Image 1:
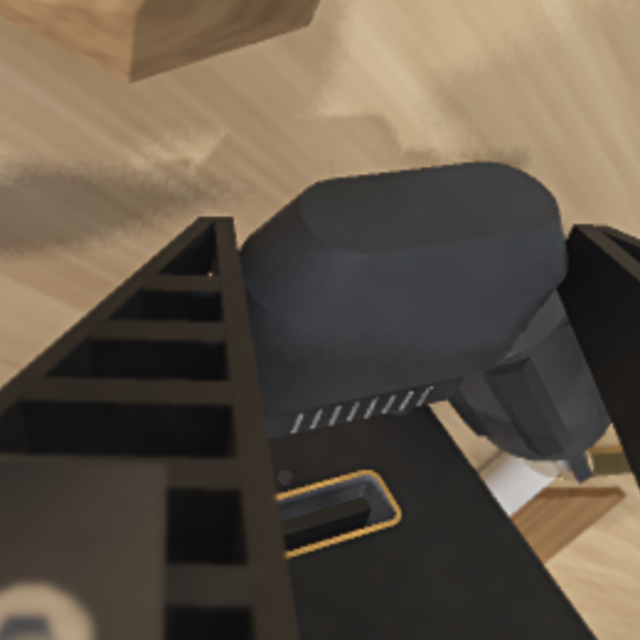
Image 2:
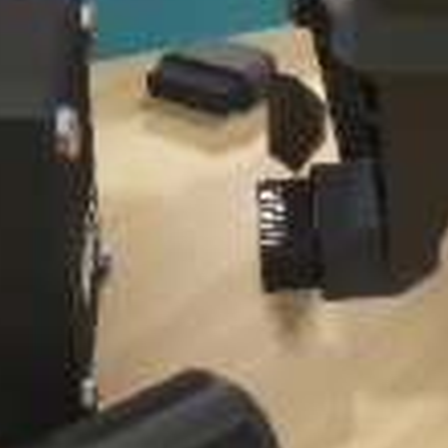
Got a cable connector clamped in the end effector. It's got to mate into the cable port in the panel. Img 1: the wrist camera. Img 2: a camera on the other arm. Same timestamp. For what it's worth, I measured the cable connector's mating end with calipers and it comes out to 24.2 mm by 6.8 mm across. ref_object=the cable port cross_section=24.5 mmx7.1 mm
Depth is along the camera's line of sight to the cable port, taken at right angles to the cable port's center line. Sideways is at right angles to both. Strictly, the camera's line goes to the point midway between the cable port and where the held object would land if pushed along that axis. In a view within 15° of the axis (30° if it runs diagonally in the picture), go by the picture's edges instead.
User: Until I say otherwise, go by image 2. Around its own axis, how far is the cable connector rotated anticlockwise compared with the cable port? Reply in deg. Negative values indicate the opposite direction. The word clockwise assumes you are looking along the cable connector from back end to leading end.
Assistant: -1
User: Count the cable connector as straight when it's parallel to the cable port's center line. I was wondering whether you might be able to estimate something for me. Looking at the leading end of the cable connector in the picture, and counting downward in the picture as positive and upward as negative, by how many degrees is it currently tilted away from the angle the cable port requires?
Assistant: +4°
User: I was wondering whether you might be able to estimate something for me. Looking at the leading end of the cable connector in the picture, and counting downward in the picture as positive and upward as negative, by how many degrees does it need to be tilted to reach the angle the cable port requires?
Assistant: -4°
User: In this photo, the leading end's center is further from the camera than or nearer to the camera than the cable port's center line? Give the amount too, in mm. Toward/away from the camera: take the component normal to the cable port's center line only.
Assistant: Nearer, 0.2 mm
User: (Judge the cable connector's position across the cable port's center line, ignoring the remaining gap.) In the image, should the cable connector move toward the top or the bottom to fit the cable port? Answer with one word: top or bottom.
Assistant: bottom
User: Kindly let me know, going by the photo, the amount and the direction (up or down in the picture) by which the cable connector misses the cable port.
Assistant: Up, 0.9 mm
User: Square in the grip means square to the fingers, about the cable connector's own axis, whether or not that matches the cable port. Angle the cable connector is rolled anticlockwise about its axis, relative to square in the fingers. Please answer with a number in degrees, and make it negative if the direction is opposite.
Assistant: +17
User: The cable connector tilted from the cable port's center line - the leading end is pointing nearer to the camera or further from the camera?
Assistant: Further
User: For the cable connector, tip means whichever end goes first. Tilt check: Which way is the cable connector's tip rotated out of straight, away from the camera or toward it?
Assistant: The tip is rotated 5° away from the camera.
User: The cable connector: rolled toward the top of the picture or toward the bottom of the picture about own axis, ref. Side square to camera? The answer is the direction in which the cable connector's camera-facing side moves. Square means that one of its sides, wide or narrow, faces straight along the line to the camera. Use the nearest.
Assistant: Down
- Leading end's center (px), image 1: (342, 393)
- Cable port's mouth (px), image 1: (305, 518)
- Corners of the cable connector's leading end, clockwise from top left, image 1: (226, 387), (423, 349), (455, 399), (248, 444)
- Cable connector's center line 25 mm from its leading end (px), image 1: (421, 226)
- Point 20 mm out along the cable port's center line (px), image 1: (329, 429)
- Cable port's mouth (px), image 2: (89, 241)
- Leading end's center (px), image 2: (259, 234)
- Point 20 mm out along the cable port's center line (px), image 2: (212, 240)
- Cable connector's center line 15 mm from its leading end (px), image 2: (351, 226)
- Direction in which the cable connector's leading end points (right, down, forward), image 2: [-0.99, 0.08, 0.13]
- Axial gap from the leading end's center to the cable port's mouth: 27.6 mm
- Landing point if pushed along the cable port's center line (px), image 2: (89, 236)
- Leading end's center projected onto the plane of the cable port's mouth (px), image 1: (305, 524)
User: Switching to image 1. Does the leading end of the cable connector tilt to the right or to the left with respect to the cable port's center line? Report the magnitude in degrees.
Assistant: Left, 6°
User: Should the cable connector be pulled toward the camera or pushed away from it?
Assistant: pushed
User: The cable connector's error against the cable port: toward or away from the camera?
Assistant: Toward
